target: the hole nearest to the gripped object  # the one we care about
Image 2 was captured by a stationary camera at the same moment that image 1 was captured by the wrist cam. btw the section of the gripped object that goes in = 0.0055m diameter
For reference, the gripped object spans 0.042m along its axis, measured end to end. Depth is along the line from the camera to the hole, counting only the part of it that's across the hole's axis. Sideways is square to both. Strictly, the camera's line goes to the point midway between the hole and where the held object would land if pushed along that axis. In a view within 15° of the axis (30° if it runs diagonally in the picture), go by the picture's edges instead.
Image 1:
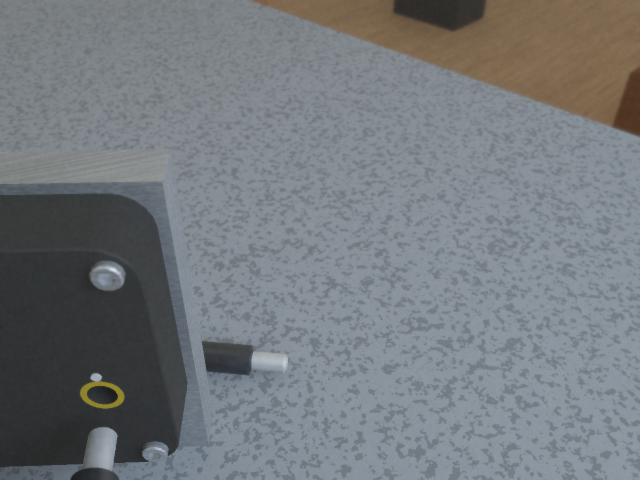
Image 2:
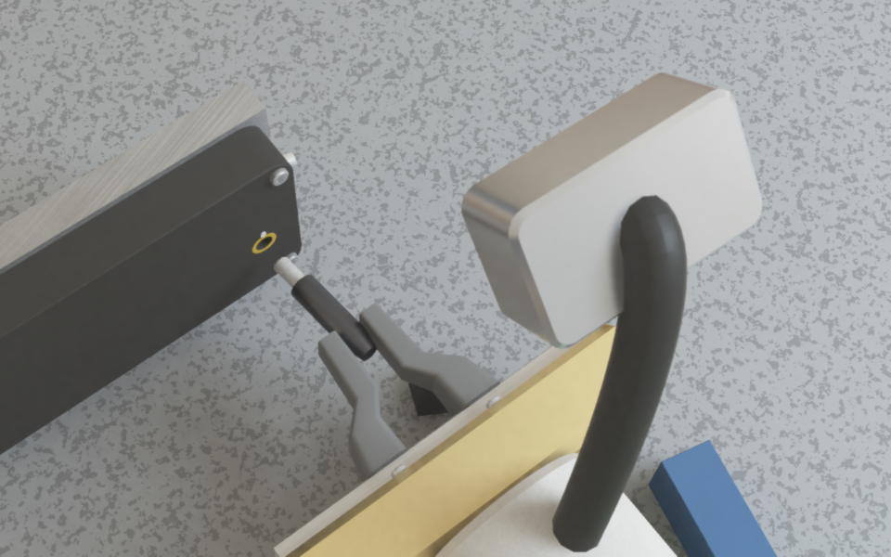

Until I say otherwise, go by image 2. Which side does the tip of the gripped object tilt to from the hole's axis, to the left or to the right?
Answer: Left
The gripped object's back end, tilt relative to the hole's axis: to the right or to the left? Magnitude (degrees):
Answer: 5° right
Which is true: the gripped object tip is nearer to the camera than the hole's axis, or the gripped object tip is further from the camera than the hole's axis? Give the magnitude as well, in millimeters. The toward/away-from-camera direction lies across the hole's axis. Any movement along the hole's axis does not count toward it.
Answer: 4.0 mm further
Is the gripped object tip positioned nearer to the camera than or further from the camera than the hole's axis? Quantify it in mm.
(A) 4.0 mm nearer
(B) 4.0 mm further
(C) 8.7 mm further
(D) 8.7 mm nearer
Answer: B
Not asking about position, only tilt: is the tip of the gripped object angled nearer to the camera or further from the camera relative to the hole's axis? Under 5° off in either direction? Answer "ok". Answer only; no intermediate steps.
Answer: ok
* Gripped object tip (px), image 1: [103, 432]
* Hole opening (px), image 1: [102, 395]
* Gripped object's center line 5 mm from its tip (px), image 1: [99, 454]
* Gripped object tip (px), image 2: [279, 262]
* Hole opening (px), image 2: [264, 243]
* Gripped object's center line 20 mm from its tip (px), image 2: [321, 304]
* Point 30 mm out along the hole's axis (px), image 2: [321, 313]
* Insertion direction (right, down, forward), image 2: [-0.62, -0.72, 0.33]
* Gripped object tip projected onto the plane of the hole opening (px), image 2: [267, 247]
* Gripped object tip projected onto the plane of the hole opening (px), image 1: [110, 406]
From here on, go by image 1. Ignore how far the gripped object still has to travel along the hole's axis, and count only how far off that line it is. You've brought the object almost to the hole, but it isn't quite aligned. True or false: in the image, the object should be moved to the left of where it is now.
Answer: True
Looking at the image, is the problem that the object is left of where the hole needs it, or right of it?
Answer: It's right of it.
